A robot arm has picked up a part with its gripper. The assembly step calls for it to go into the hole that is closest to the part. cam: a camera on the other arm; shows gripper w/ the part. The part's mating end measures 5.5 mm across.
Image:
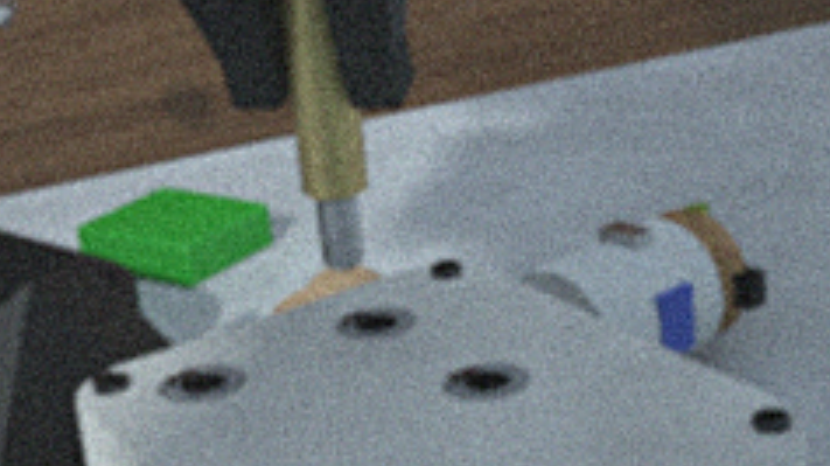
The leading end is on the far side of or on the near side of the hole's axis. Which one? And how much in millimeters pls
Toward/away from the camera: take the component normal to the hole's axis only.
1.6 mm to the far side

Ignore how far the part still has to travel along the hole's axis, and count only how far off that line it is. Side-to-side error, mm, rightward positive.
-3.3 mm

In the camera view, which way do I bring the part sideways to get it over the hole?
To the right

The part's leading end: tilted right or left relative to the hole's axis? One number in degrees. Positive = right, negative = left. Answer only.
0

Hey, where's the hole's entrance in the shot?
(376, 323)

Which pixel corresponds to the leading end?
(344, 265)

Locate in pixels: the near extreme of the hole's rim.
(377, 332)

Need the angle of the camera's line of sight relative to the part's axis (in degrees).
69

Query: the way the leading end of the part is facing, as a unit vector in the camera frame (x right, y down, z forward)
[0.05, 0.93, 0.36]

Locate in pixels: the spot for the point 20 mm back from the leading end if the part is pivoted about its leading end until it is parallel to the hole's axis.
(327, 123)

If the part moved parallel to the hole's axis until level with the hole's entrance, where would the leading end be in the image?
(351, 321)

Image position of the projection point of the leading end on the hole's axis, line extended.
(369, 267)
